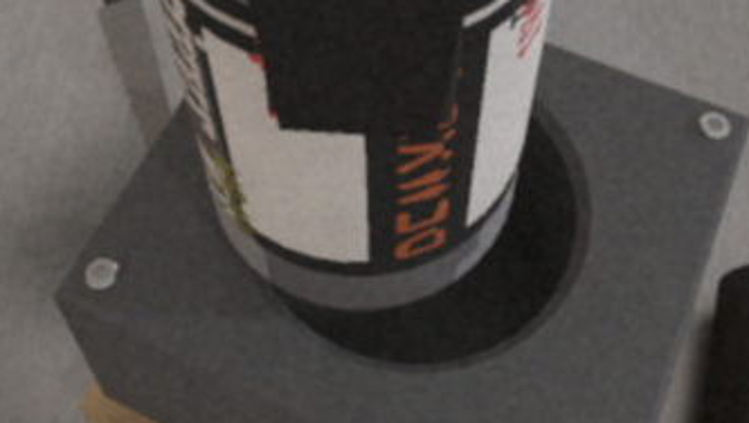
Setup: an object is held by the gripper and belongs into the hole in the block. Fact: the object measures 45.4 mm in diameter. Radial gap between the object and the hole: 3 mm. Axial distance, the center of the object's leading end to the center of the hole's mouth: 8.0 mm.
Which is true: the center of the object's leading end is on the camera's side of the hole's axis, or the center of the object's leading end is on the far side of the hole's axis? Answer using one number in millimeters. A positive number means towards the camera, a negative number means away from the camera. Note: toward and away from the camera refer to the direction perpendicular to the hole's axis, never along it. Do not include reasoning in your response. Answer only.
-0.4
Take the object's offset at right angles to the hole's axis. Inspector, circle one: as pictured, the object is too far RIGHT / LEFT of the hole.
Left
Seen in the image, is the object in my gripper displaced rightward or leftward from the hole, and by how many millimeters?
Leftward, 7.9 mm
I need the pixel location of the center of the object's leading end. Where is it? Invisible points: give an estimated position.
[363, 168]
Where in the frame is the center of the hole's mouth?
[413, 197]
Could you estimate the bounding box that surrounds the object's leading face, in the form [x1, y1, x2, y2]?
[227, 52, 499, 300]
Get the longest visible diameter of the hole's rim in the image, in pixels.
329
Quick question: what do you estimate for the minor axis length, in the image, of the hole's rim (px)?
296
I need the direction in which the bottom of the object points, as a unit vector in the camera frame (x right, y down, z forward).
[0.01, 0.58, 0.81]
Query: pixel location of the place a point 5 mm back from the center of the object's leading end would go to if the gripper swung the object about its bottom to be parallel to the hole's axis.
[362, 151]
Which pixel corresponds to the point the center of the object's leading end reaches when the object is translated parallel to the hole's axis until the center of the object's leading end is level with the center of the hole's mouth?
[363, 193]
